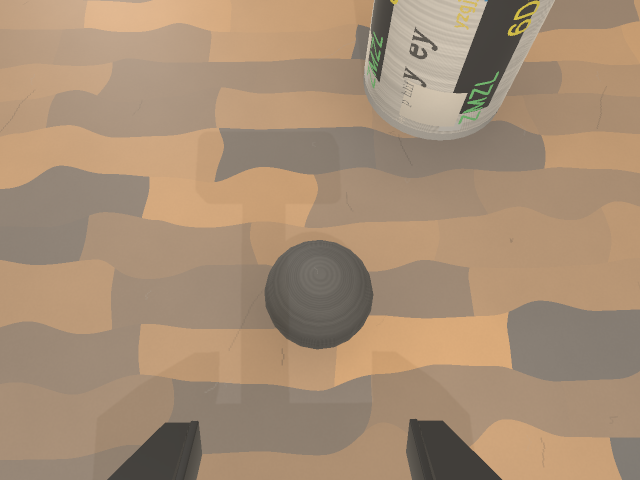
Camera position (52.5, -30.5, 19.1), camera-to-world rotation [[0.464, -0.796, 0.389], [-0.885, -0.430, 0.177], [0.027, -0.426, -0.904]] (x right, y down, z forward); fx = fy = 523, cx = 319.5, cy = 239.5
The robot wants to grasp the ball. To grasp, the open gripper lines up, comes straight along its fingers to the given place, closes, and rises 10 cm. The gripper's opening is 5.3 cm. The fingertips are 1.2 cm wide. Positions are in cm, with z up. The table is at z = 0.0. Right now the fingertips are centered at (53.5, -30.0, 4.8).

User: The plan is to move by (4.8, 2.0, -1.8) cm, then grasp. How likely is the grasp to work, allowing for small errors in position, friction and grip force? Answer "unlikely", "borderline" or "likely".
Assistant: borderline

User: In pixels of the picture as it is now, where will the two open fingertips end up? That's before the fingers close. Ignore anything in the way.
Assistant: (239, 273) and (399, 273)

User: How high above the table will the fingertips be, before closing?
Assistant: 3.0 cm

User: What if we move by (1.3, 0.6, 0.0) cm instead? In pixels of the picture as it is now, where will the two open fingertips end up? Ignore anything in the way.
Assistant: (207, 379) and (405, 378)

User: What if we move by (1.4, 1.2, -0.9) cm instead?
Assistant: (198, 374) and (383, 373)

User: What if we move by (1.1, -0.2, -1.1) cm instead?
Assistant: (234, 406) and (421, 404)

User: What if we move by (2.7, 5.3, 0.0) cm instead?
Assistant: (99, 261) and (280, 261)

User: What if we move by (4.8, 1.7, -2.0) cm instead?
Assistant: (249, 280) and (408, 280)

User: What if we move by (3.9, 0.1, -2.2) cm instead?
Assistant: (276, 326) and (439, 325)

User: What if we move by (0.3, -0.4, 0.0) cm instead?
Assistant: (218, 434) and (424, 432)
